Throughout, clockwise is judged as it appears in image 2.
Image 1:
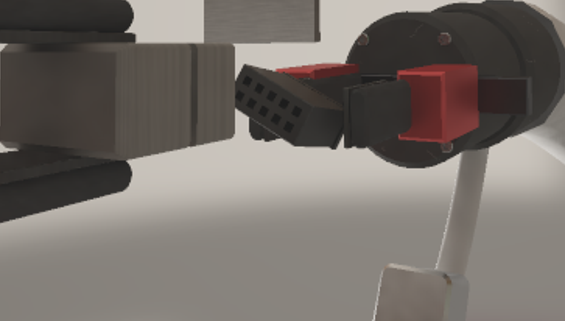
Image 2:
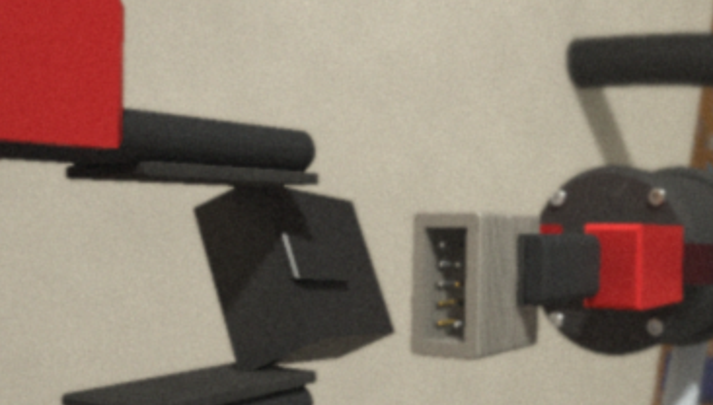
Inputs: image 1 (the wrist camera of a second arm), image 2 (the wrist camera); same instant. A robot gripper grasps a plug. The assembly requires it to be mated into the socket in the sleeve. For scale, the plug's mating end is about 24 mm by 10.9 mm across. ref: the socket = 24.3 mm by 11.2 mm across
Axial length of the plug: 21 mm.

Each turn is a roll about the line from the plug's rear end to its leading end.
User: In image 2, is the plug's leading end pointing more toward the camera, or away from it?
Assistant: away

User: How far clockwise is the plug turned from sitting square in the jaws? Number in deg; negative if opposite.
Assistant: -24.3

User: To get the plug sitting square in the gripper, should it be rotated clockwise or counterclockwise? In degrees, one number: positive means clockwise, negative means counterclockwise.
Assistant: 24.3
